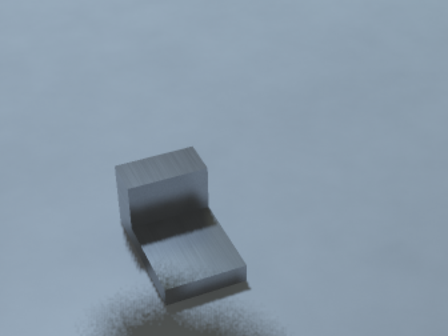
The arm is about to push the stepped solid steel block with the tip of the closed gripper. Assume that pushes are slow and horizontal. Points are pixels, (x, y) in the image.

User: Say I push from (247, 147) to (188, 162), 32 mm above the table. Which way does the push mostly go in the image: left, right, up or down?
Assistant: left

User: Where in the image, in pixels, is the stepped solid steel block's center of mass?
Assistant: (173, 218)

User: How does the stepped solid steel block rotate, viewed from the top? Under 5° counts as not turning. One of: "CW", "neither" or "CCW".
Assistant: CCW
